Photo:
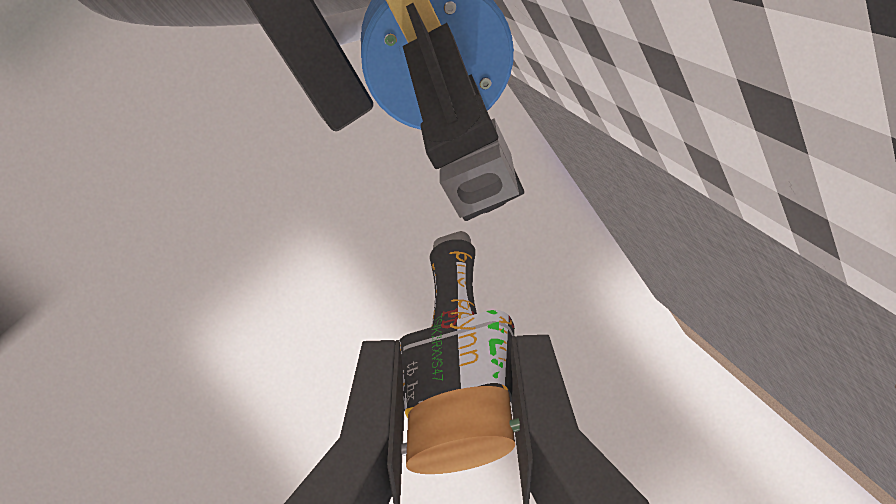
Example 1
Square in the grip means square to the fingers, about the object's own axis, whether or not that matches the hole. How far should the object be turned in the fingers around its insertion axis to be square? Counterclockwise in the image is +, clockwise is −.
-19°
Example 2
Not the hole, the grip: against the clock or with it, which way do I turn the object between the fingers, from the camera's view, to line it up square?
with
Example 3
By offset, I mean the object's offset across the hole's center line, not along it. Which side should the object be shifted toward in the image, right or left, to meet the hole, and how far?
Right, 8.6 mm
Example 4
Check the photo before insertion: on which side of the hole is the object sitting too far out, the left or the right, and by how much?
The left, 8.6 mm
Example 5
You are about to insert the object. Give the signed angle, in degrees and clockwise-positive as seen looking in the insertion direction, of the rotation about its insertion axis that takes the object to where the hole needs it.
-5°
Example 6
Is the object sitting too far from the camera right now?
Yes
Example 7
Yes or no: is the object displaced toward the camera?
No
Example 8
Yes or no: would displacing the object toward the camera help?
Yes
